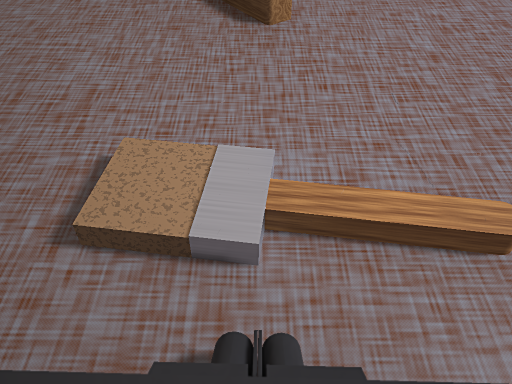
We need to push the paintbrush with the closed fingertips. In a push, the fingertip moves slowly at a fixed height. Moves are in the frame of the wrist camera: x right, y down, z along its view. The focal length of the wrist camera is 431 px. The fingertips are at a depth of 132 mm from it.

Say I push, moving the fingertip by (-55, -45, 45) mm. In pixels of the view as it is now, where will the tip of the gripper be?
(124, 204)

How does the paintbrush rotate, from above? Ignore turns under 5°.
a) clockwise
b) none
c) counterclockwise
a

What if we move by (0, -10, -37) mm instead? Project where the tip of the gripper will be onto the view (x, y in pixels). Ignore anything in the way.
(258, 374)

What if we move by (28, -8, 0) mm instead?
(348, 327)
